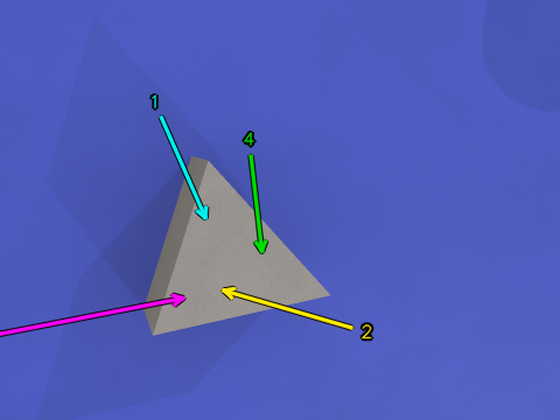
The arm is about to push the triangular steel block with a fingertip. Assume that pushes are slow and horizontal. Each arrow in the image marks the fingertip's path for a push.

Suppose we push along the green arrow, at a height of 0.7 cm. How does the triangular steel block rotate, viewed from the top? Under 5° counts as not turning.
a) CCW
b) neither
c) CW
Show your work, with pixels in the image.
The push goes from (250, 156) to (261, 251).
In the image, it goes mostly down.
The center of mass is at (220, 255). Projected to the push's height, it's at (215, 251).
The push's line passes right of the center of mass.
Pushing down, right of the center of mass, turns it clockwise.
Answer: c
